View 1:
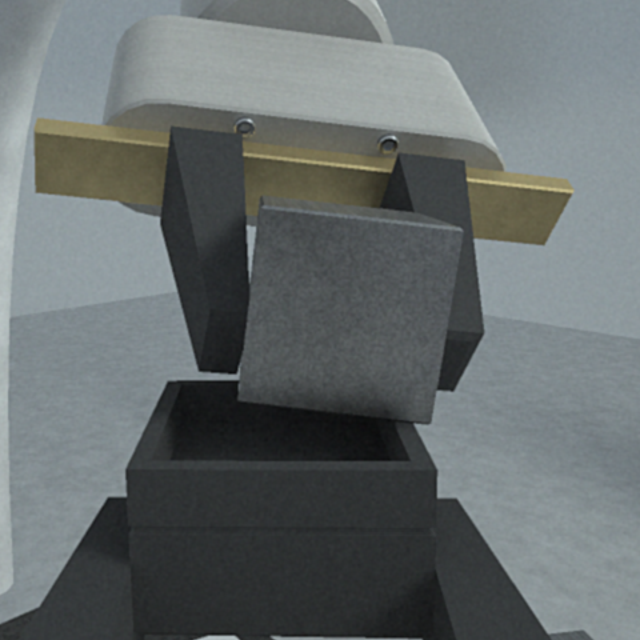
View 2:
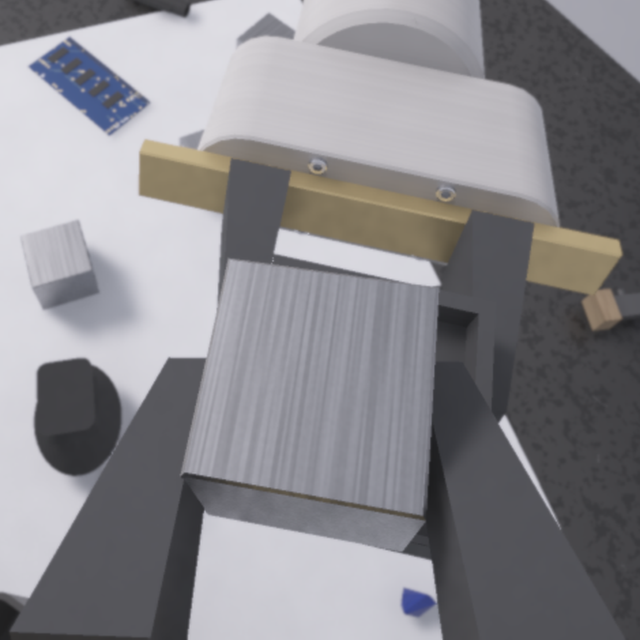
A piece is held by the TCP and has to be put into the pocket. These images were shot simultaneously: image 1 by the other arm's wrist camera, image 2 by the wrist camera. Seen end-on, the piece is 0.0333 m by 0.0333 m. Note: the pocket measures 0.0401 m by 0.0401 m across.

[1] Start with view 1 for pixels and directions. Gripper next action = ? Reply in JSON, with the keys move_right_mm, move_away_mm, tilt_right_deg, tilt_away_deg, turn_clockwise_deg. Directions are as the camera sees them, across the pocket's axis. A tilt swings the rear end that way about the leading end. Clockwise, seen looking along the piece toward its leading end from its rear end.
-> {"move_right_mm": -8.7, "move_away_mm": -11.4, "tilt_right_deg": -8, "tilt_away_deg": 0, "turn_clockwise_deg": 1}
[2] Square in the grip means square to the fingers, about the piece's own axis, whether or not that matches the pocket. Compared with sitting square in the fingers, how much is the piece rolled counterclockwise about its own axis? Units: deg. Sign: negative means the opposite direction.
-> -8
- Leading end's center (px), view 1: (325, 385)
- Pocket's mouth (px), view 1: (278, 417)
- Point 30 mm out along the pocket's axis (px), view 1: (276, 251)
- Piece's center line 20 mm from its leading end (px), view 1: (339, 284)
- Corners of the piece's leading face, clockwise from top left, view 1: (243, 354), (393, 372), (427, 425), (240, 402)
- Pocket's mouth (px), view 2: (370, 388)
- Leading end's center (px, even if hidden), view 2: (316, 433)
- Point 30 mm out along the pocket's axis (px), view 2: (407, 337)
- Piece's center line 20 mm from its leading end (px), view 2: (316, 402)
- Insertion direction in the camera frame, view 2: [-0.07, 0.53, 0.84]
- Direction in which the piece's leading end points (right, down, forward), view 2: [0.06, 0.55, 0.83]
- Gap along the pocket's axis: 2 mm
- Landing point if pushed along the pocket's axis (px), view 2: (314, 436)
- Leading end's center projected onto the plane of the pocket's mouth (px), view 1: (325, 397)
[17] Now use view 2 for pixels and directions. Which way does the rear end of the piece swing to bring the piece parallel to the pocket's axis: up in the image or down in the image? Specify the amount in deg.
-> 1° down
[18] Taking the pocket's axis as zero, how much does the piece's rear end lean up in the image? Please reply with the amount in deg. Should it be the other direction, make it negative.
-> 1
